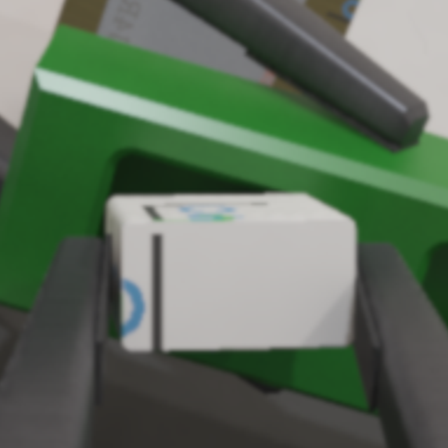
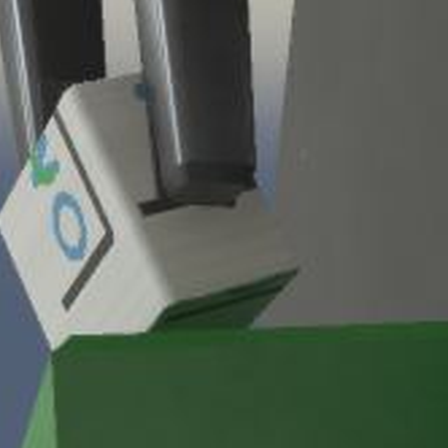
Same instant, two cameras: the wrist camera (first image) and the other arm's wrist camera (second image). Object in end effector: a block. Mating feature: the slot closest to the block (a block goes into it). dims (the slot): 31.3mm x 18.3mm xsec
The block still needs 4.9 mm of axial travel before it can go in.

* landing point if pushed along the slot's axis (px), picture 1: (211, 237)
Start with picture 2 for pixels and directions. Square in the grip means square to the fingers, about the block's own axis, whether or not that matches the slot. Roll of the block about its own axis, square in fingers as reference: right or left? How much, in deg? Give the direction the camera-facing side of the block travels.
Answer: right, 1 degree
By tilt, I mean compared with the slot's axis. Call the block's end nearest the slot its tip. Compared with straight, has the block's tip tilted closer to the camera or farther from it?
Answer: Closer to the camera.
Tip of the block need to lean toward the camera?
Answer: No
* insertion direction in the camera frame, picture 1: [0.10, -0.29, 0.95]
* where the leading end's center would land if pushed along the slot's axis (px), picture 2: (188, 393)
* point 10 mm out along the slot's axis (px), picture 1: (203, 272)
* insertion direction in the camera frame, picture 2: [0.06, 0.97, -0.23]
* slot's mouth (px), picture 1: (207, 241)
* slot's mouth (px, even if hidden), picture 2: (196, 392)
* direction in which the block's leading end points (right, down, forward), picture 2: [0.39, 0.87, -0.29]
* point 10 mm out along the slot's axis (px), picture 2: (188, 298)
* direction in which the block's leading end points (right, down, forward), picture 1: [-0.10, -0.01, 1.00]
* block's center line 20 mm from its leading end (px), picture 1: (232, 277)
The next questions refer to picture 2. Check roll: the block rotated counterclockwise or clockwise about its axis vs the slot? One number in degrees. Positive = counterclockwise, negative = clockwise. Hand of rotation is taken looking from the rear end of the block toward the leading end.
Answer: 15
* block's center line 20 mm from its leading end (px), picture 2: (110, 183)
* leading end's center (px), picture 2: (185, 346)
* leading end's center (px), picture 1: (209, 252)
